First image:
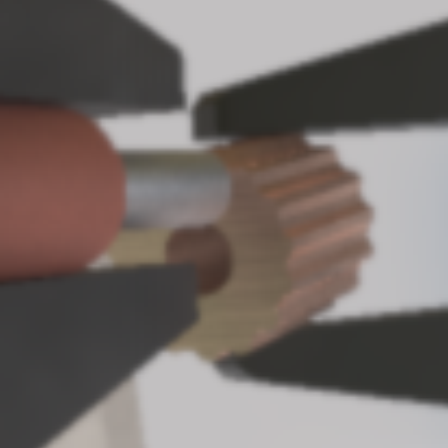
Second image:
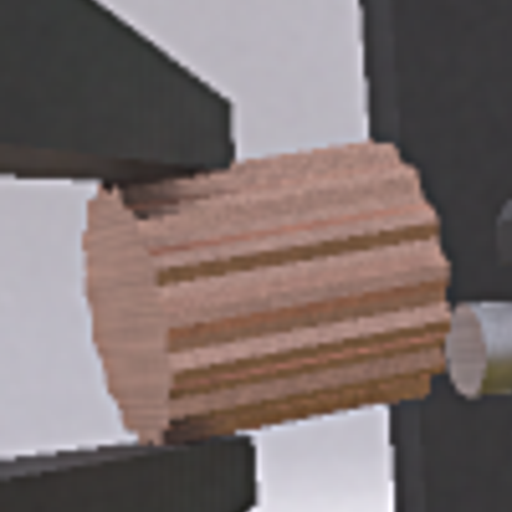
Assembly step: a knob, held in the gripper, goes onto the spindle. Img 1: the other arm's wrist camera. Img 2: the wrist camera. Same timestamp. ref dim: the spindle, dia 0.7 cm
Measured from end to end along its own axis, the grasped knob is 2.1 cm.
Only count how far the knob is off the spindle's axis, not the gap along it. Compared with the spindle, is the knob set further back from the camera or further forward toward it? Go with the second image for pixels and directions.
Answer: Further back
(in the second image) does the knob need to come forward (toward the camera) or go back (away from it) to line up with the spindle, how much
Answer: forward, 2.8 mm
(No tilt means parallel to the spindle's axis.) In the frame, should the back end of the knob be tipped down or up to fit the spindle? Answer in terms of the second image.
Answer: up
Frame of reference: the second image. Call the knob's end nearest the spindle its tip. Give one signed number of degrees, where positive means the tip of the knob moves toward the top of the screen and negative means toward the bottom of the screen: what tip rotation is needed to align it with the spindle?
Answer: -7
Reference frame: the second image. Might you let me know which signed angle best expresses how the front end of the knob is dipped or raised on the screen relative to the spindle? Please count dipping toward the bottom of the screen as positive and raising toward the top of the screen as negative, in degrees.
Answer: -7°
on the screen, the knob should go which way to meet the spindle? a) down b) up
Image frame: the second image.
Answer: a
